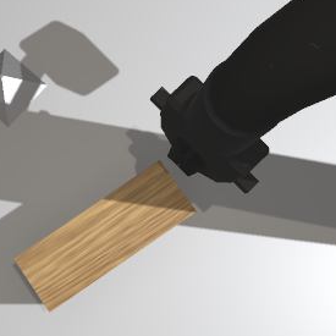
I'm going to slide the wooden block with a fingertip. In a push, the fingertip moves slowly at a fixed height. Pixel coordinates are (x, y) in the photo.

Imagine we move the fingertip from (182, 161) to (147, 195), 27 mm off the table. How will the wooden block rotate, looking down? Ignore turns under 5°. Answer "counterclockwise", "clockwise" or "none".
none
